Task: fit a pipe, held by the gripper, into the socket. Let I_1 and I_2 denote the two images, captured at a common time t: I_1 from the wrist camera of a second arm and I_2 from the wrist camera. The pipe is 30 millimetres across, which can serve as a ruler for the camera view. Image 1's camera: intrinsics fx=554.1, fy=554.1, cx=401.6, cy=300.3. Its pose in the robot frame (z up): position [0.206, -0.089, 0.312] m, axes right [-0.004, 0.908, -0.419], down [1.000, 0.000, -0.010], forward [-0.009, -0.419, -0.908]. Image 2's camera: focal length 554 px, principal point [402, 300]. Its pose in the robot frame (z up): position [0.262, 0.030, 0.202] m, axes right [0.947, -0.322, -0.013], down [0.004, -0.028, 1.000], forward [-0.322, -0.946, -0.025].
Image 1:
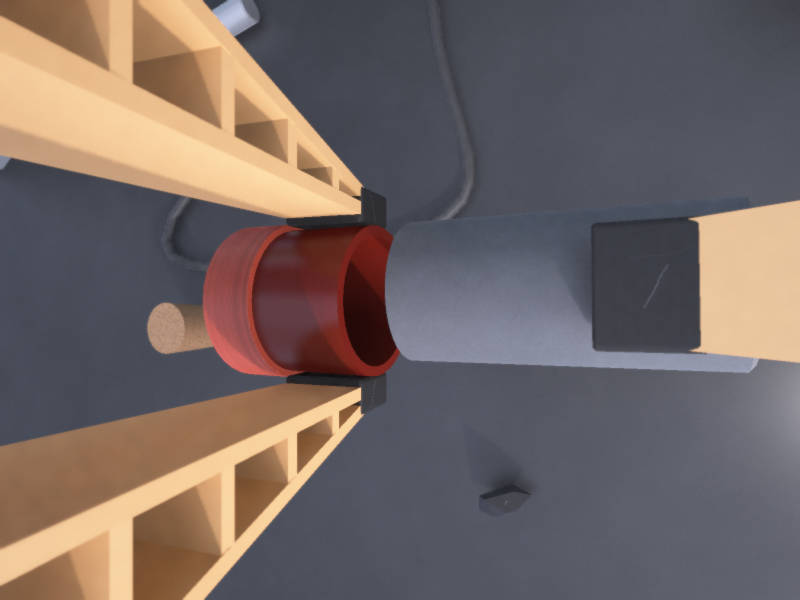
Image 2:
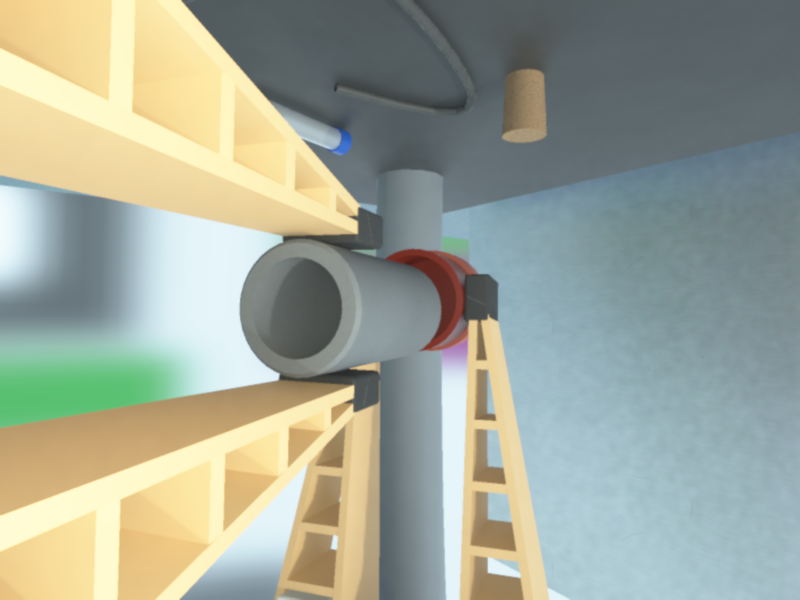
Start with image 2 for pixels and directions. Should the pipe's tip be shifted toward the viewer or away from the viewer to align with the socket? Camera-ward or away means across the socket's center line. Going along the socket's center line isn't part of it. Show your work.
Image 2: tip at [395, 310], socket at [412, 300]
Image 1: tip at [415, 291], socket at [377, 300]
Let g be the gap along the axis, d the offset away from image 2's camera, and s the offset downward in image 2
s ≈ 3.3 mm
In image 2 it looks 5.2 mm out along the axis: 0.3 g + 0.95 d - 0.03 s = 5.2
In image 1 it looks 8.3 mm out along the axis: 0.88 g - 0.48 s = 8.3
Solving: g = 11.2 mm, d = 2.0 mm
Answer: Toward
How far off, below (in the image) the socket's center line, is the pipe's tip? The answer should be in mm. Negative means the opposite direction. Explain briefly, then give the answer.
Tip at [395, 310], socket at [412, 300]
Gap along the axis ≈ 11.2 mm
Pushed straight in, it lands at [406, 309]
Its miss has a component of 9.8 px toward the bottom of the picture
Scale that way ≈ 2.95 px/mm
Offset = 9.8 / 2.95 = 3.3 mm
Answer: +3.3
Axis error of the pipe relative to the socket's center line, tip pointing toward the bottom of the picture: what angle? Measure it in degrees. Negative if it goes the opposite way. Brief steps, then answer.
Tip at [395, 310]
50 mm back along its center line: [322, 308]
If it were straight, that would be at [325, 312]
The difference has a component of 3.7 px toward the top of the picture
At about 4.25 px/mm, that's 3.7 / 4.25 = 0.9 mm
Its tail end leans asin(0.9 / 50) = 1° that way, so its tip points toward the bottom of the picture
Answer: +1
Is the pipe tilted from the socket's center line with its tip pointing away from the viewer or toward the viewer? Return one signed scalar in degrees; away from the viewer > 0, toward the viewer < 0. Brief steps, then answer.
If it were straight, the pipe would be seen about 19° from end-on
It's seen about 20° from end-on
Its tail end leans 20 - 19 = 1° away from the viewer, so its tip points toward the viewer
Answer: -1
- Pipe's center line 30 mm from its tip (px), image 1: [556, 288]
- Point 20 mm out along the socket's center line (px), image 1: [459, 300]
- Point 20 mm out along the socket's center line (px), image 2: [392, 299]
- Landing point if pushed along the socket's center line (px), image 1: [371, 291]
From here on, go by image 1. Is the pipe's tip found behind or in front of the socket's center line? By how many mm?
In front, 3.3 mm
